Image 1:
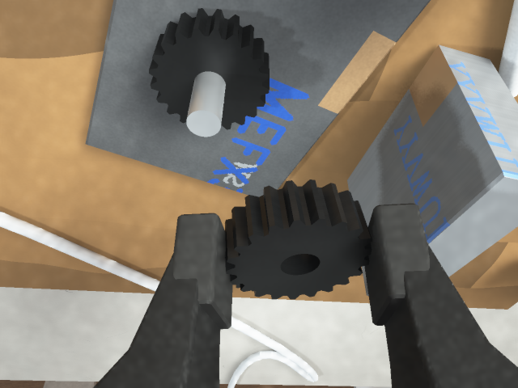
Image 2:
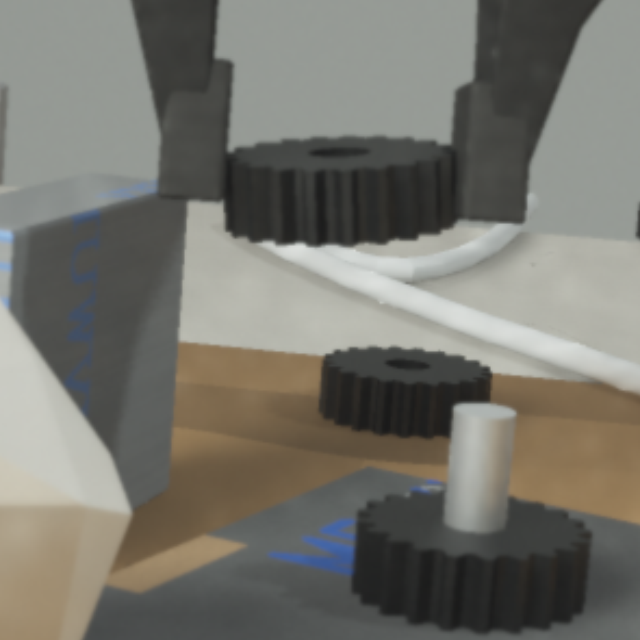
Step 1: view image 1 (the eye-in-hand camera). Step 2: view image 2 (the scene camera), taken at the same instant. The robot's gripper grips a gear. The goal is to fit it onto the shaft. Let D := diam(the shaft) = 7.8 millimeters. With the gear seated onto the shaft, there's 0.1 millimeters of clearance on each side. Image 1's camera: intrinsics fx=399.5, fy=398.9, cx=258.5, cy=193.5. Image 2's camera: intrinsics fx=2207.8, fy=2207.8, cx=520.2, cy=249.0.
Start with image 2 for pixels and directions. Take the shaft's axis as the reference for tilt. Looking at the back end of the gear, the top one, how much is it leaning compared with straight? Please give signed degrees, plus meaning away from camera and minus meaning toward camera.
-2°
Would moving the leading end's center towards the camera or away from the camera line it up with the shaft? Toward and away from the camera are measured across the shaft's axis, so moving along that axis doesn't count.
towards
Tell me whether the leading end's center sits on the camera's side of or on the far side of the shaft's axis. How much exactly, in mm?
11.7 mm to the far side
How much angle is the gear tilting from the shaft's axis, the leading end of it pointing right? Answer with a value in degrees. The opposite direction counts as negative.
6
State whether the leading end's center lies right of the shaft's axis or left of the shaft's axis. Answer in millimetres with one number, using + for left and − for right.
20.1
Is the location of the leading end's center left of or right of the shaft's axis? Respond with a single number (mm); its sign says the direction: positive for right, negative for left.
-20.1
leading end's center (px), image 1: (293, 227)
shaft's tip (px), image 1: (203, 124)
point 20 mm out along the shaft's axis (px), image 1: (193, 191)
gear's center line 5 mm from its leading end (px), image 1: (296, 246)
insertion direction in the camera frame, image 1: [0.02, -0.77, 0.64]
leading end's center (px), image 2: (341, 225)
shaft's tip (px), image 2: (485, 410)
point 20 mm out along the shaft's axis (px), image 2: (499, 253)
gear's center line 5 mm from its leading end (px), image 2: (340, 186)
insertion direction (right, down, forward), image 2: [-0.09, 0.98, 0.16]
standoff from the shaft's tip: 20.0 mm
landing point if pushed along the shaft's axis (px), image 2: (329, 376)
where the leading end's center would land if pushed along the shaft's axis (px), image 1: (290, 160)
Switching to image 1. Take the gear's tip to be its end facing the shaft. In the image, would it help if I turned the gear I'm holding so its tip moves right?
Yes
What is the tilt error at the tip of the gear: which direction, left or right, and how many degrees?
Left, 6°
